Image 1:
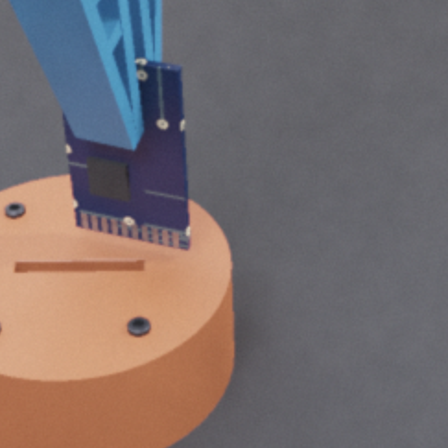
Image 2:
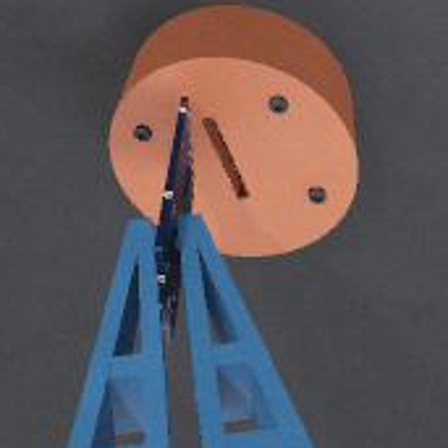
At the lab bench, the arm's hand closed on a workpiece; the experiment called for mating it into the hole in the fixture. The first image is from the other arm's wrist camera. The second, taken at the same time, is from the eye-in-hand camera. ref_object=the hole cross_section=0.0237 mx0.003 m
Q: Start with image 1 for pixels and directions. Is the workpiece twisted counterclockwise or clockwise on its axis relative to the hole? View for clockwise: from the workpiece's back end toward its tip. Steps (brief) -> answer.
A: Across its tip, its midline runs from [77, 225] to [189, 248]
Matched to the hole, that would run from [73, 237] to [193, 235]
So it's rolled about 19° clockwise
=> Clockwise
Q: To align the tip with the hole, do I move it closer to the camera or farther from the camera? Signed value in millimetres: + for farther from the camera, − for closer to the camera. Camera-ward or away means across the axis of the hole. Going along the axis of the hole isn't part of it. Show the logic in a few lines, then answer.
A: Image 1: tip at [132, 236], hole at [79, 265]
Image 2: tip at [188, 137], hole at [225, 159]
Let g be the gap along the axis, d the offset away from image 1's camera, and s the offset to the right in image 1
s ≈ 10.3 mm
In image 1 it looks 4.1 mm out along the axis: 0.77 g + 0.63 d - 0.02 s = 4.1
In image 2 it looks -9.0 mm across the axis (right is positive): -0.82 d - 0.58 s = -9.0
Solving: g = 2.6 mm, d = 3.7 mm
=> -3.7
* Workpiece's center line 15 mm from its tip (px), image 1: [127, 173]
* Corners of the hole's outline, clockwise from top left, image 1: [16, 261], [144, 259], [143, 270], [14, 271]
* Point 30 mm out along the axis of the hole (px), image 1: [64, 129]
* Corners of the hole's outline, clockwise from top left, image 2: [200, 119], [212, 117], [249, 197], [238, 199]
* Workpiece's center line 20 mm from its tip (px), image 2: [177, 206]
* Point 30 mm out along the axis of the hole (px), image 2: [209, 273]
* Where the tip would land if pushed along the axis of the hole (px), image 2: [189, 130]
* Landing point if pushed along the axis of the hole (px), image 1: [133, 247]
